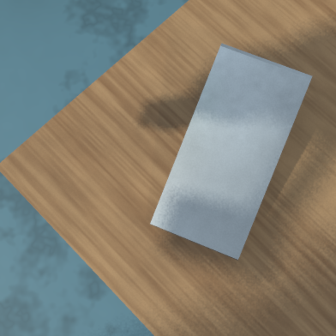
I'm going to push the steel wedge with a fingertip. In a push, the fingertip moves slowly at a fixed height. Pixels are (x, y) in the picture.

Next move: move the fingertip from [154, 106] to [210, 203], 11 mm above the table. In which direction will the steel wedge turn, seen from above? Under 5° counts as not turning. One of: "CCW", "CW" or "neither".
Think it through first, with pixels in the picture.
In the picture, it goes mostly down.
The center of mass is at [237, 132].
The push's line passes left of the center of mass.
Pushing down, left of the center of mass, turns it counterclockwise.
Answer: CCW
